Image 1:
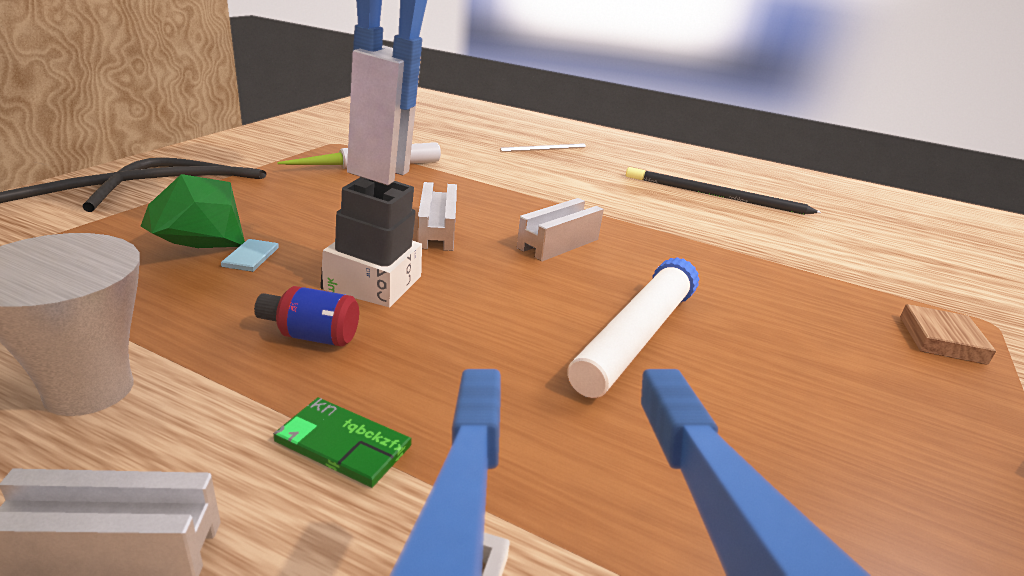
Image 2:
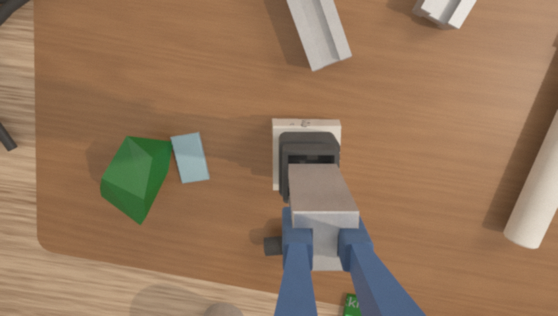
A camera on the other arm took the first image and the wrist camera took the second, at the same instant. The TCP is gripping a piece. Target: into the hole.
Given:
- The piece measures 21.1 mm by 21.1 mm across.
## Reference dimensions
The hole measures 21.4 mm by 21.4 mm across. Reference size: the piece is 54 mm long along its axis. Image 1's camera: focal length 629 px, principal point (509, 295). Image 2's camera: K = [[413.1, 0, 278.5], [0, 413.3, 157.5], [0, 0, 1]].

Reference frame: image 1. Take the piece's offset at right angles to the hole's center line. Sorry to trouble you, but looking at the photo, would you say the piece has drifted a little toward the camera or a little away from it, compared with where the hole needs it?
toward
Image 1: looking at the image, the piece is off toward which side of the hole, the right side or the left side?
the left side
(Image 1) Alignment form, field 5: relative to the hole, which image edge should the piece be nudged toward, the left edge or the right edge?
Right edge
